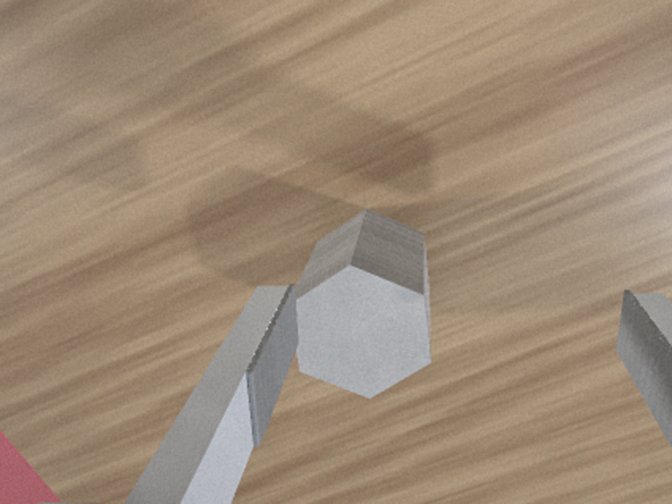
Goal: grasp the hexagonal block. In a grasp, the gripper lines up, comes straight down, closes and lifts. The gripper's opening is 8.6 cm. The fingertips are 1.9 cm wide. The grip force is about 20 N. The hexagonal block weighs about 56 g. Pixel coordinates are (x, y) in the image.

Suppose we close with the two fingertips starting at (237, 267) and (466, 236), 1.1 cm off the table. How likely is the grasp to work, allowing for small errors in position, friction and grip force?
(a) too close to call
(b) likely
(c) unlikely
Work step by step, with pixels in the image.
Way in: clear.
The fingers overlap it by 3.1 cm from their tips.
Width at the pads: 4.1 cm
Once gripped, the pads press on it head-on.
Weight: about 56 g
Center of mass: (368, 295), 1.3 cm horizontally from the middle of where it's gripped
The pads can hold that.
Answer: b
